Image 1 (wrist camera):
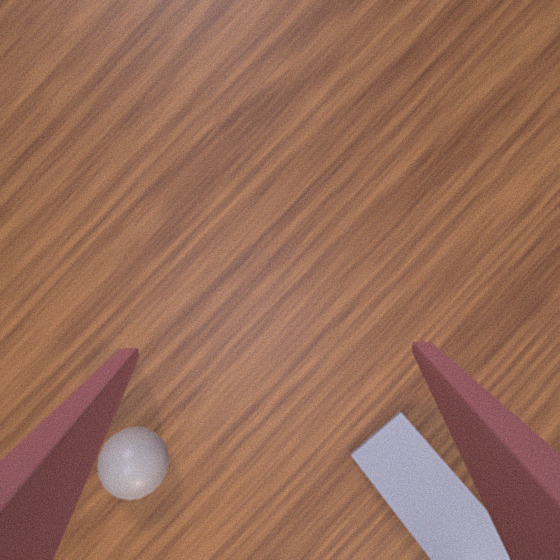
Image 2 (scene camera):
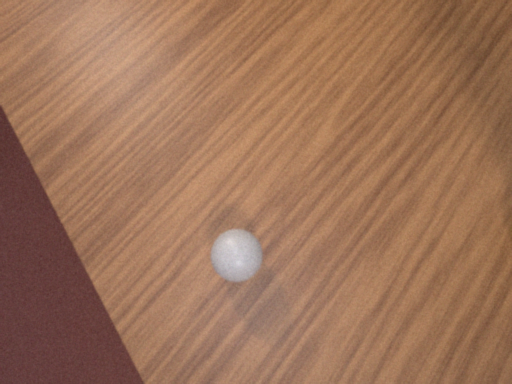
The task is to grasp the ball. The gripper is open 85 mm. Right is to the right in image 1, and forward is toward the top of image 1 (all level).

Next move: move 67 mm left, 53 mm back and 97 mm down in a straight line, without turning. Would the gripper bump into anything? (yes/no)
no
